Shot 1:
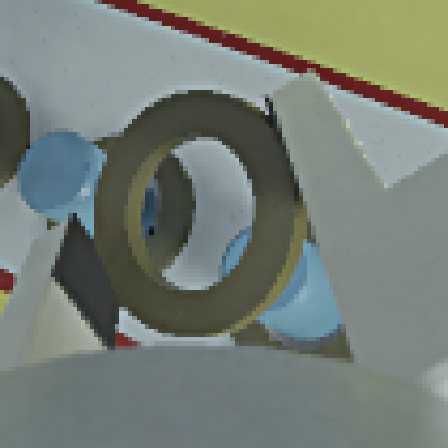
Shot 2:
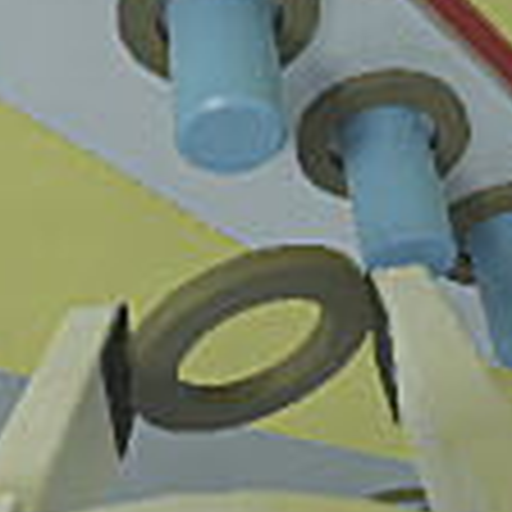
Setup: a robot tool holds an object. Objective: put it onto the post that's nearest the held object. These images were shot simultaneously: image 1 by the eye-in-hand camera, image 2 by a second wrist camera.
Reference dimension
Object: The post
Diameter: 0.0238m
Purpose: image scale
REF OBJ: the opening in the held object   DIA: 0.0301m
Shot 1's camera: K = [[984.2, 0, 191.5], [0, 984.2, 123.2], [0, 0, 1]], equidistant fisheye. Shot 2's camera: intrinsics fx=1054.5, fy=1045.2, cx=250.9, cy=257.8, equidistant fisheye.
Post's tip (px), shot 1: (265, 269)
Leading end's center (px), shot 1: (201, 214)
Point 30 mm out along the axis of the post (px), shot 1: (226, 242)
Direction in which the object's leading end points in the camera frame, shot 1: [0.58, 0.15, 0.80]
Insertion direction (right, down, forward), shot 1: [0.34, 0.32, 0.89]
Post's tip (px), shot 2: (231, 141)
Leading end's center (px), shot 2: (245, 334)
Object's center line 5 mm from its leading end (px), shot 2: (256, 355)
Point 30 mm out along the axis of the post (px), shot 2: (243, 256)
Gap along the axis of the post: 46.2 mm
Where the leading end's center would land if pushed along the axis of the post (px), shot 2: (227, 148)
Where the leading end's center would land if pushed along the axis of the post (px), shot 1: (265, 260)
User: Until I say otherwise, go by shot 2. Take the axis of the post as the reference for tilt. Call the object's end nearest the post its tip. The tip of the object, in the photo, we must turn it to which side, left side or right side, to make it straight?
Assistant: right
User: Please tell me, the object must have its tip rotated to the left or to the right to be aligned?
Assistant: To the right.
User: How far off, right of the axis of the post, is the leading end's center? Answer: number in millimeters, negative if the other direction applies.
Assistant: -1.0
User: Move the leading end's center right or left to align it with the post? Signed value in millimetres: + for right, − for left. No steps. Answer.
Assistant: 1.0
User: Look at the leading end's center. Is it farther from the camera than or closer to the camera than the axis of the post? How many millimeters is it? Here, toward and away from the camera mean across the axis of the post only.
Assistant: Farther, 1.9 mm
